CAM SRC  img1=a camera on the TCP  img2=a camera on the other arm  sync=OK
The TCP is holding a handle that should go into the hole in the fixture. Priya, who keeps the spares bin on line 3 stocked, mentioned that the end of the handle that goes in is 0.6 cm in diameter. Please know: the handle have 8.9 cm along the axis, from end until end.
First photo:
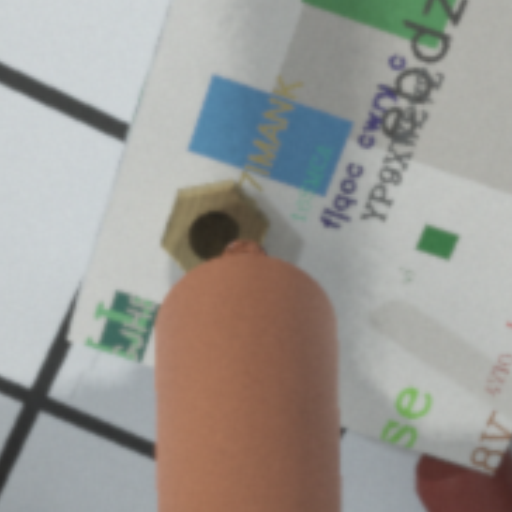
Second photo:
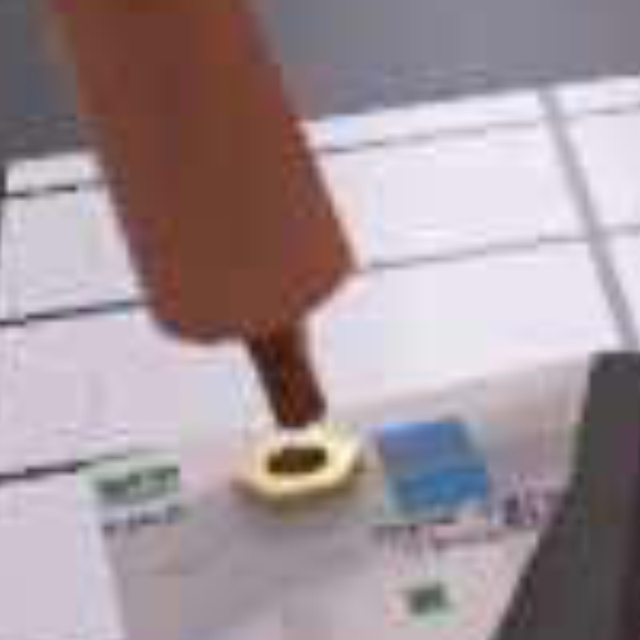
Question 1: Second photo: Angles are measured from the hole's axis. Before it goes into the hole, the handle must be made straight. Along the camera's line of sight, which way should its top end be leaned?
Away from the camera

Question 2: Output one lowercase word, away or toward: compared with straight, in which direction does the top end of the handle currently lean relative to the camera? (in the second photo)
toward

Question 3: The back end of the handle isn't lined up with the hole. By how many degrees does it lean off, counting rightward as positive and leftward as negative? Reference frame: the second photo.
-9°

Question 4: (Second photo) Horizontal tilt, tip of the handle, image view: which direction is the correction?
Left

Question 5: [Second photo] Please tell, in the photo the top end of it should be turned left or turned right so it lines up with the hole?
right

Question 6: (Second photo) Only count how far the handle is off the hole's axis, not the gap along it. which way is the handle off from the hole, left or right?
right

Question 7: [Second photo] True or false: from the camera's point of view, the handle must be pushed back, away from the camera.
True

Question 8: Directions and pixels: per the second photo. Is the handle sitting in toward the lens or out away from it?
in

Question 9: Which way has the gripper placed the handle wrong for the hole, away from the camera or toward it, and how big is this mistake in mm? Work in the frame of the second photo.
Toward the camera, 3.7 mm.
